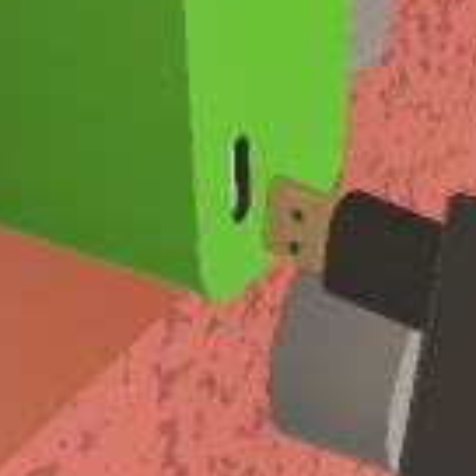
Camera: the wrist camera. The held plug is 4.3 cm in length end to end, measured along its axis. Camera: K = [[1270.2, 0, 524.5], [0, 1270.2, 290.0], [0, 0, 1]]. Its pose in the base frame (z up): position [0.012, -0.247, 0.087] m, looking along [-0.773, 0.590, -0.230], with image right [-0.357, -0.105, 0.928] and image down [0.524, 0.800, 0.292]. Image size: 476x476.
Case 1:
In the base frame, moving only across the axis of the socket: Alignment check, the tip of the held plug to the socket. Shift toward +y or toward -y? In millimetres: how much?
-y, 3.3 mm
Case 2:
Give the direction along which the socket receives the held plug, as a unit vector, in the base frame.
[0.00, 0.00, -1.00]
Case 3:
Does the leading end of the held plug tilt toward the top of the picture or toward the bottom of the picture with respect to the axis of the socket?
up
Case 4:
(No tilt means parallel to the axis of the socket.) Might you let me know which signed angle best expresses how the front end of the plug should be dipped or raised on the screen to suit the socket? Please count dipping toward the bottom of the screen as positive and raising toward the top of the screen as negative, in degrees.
+5°
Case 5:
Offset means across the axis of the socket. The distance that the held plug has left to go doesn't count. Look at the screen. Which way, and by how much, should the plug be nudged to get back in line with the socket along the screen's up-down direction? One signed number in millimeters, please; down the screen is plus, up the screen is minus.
-1.9 mm
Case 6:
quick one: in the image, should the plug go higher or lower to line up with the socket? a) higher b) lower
a
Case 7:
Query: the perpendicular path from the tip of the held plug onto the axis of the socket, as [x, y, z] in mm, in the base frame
[1.2, -3.3, 0.0]
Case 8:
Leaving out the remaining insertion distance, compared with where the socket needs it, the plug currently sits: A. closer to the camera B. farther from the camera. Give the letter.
B
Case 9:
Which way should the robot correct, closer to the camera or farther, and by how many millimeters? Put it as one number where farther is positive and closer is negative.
-3.0 mm
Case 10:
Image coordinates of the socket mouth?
[240, 180]
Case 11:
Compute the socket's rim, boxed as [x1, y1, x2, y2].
[230, 135, 250, 222]
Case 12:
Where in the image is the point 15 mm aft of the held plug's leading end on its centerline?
[417, 272]
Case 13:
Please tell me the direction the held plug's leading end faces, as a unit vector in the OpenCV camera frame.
[-0.91, -0.37, 0.17]
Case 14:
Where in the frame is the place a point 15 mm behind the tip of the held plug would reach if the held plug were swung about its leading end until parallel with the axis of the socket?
[419, 258]
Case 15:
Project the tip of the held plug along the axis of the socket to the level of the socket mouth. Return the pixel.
[248, 205]
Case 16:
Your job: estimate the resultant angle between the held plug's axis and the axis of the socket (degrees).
6°
